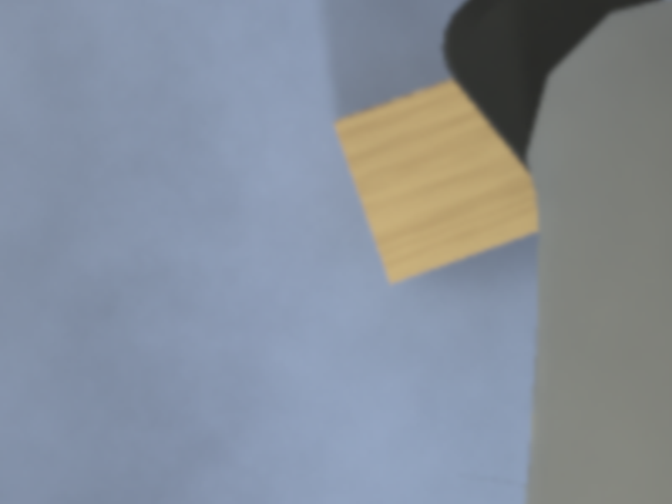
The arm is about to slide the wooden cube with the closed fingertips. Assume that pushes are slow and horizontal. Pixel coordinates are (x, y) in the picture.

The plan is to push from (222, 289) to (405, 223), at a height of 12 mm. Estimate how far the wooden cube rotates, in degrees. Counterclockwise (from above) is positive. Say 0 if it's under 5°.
20
